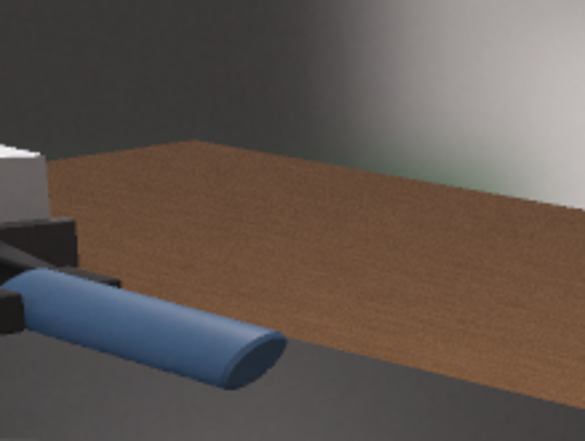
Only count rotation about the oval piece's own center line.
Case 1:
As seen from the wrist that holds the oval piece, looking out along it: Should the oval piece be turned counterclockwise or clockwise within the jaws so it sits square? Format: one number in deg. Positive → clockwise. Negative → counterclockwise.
-20

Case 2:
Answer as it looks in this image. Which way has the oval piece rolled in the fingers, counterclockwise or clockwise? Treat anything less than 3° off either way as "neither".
counterclockwise
